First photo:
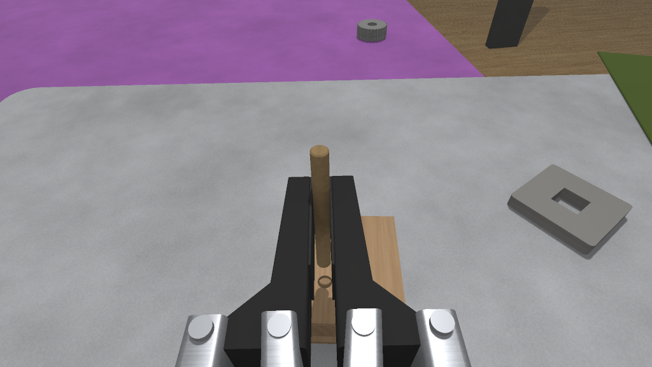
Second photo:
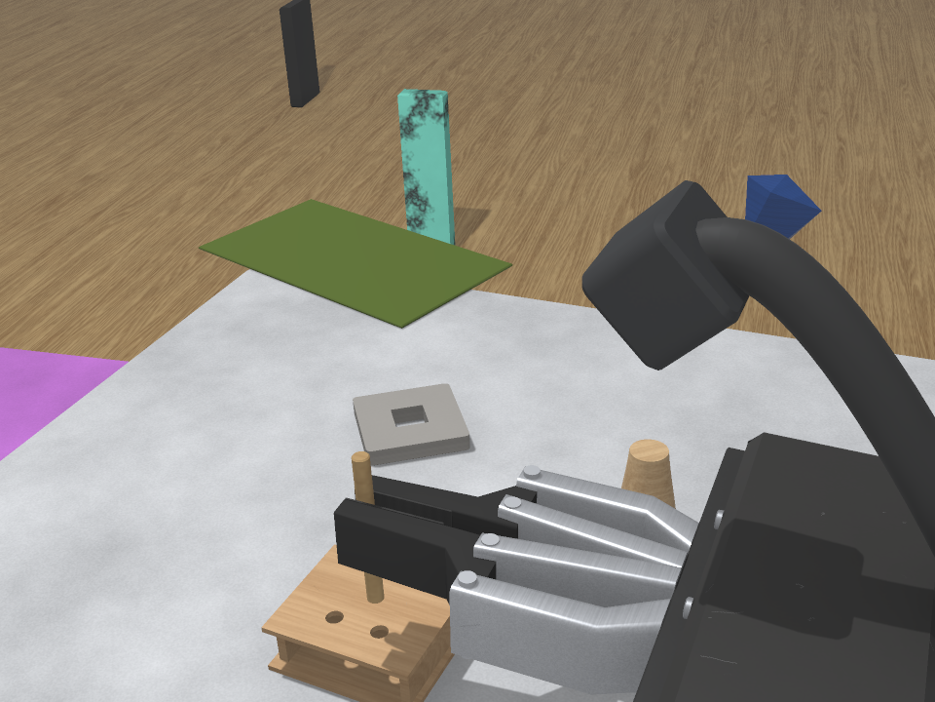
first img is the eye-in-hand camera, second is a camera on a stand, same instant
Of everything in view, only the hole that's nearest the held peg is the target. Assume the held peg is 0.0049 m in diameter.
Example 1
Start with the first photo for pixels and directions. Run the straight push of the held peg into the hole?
Yes. It's lined up and straight, so slide it straight in.
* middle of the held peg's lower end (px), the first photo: [323, 262]
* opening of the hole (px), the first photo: [324, 281]
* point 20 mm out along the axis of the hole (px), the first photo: [323, 249]
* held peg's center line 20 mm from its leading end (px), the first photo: [322, 225]
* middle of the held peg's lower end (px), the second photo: [375, 598]
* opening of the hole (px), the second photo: [379, 631]
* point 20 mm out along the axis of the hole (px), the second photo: [373, 578]
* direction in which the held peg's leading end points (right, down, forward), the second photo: [0.04, 0.87, 0.49]
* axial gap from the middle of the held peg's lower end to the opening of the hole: 12.7 mm
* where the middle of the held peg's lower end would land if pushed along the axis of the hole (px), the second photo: [379, 631]
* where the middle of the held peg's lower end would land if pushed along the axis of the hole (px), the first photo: [324, 281]
